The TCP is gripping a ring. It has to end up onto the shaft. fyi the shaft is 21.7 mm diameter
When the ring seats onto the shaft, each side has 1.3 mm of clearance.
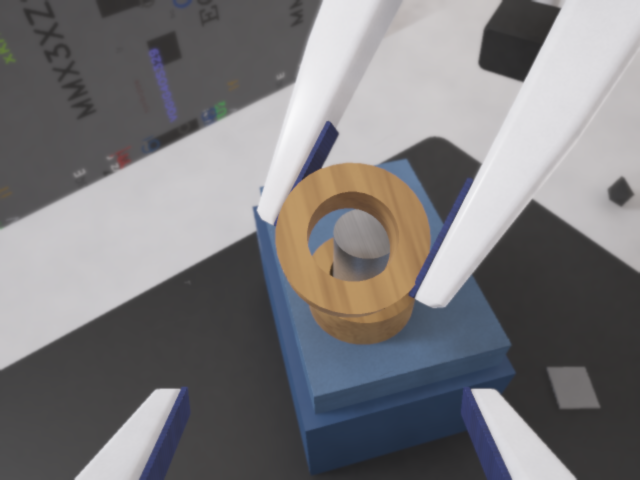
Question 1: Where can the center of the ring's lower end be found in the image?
[349, 248]
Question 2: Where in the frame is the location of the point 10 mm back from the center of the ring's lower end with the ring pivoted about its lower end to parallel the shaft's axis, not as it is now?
[350, 225]
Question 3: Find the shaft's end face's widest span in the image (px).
66
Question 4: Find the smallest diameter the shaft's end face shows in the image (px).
50
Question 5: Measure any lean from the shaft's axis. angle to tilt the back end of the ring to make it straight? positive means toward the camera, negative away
-27°
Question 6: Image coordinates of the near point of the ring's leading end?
[341, 317]
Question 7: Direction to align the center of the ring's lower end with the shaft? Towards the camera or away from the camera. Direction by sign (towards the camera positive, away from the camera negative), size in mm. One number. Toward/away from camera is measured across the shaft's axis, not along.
-14.5
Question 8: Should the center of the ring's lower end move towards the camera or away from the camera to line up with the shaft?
Away
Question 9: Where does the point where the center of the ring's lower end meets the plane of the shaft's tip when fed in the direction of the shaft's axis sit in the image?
[348, 266]
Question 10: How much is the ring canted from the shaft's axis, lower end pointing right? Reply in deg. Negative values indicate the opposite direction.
-4
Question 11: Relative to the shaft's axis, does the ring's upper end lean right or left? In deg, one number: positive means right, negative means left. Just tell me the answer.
4
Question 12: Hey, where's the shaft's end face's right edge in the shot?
[399, 234]
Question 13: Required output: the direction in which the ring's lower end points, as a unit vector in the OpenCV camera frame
[-0.02, 0.21, 0.98]
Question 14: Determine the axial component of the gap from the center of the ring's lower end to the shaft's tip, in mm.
9.3
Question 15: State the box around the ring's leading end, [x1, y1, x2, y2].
[280, 182, 417, 317]
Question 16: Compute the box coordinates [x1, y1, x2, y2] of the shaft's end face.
[333, 208, 399, 258]
